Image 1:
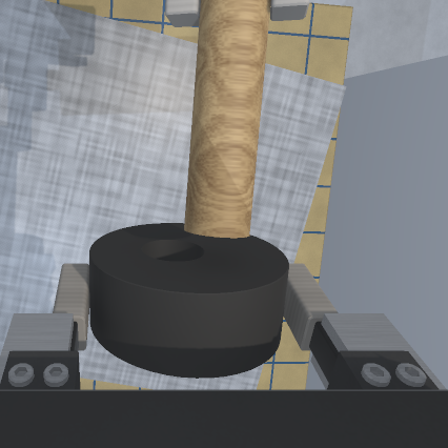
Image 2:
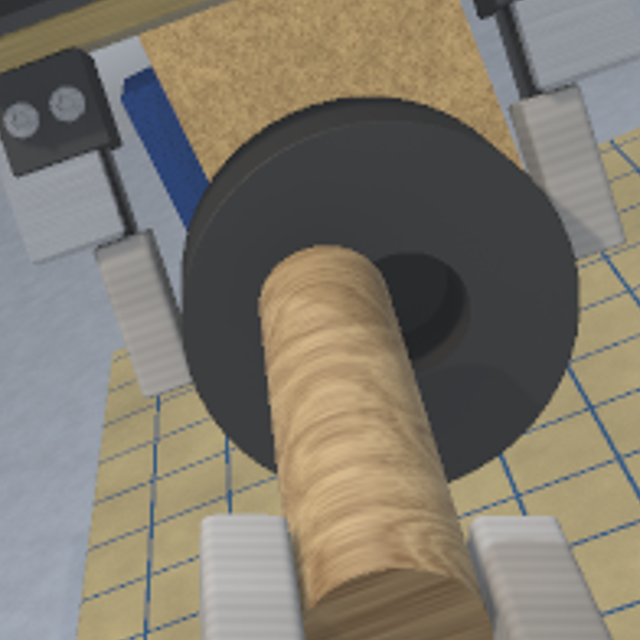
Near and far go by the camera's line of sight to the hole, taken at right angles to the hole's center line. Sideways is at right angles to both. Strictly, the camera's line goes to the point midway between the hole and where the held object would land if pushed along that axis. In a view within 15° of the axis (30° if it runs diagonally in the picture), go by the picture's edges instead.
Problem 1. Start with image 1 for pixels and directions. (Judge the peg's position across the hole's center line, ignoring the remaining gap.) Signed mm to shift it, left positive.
13 mm
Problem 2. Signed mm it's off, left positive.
-13 mm
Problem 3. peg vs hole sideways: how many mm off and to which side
13 mm, right
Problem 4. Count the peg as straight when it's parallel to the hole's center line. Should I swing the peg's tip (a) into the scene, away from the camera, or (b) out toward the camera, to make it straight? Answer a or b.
a
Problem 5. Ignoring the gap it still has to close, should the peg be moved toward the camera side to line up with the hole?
No
